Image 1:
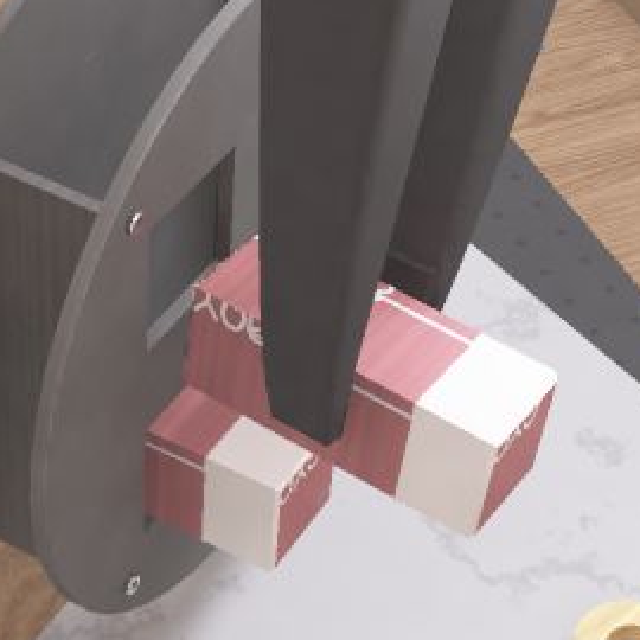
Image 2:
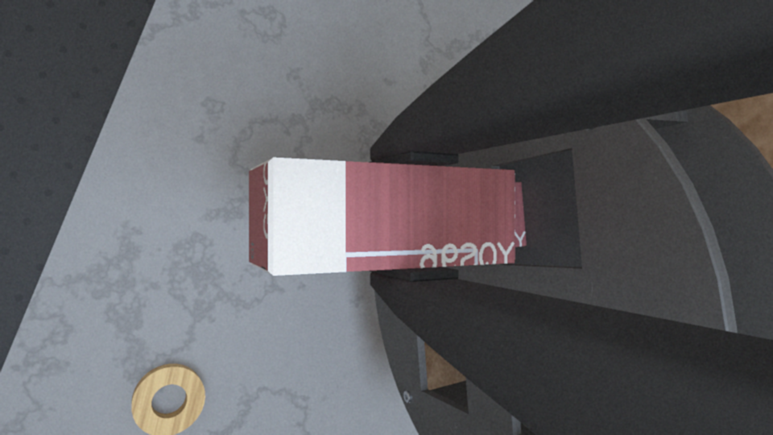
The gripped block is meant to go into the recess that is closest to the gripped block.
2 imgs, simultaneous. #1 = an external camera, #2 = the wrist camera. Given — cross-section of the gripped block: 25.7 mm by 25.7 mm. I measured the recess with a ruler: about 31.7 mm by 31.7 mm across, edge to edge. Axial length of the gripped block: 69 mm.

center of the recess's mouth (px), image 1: (191, 249)
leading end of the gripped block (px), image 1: (222, 301)
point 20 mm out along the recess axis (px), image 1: (277, 286)
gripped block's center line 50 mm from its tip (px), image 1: (434, 413)
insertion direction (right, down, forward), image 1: [-0.88, -0.38, 0.29]
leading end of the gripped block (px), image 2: (487, 216)
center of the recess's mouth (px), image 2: (532, 212)
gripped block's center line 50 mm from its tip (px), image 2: (330, 216)
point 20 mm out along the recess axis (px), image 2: (477, 215)
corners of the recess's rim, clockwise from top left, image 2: (491, 165), (571, 147), (582, 268), (499, 264)
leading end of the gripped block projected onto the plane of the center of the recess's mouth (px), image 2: (507, 215)
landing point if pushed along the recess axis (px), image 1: (190, 287)

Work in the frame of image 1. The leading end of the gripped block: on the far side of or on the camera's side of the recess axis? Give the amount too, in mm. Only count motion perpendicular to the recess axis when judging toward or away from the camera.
far side, 7.6 mm

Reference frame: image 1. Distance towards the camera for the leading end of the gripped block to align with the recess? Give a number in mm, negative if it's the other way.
7.6

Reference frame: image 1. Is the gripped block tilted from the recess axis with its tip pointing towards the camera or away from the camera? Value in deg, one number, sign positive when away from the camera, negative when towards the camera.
1

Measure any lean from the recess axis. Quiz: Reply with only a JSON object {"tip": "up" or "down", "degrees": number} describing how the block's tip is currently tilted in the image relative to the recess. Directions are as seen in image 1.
{"tip": "up", "degrees": 4}

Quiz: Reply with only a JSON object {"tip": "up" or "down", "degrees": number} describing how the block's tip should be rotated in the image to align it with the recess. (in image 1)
{"tip": "down", "degrees": 4}

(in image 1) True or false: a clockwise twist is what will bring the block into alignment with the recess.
False

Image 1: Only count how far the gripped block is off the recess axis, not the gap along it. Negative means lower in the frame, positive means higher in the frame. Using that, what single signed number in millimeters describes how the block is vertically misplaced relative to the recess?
-7.1 mm

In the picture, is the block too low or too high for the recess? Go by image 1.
It's too low in the picture.
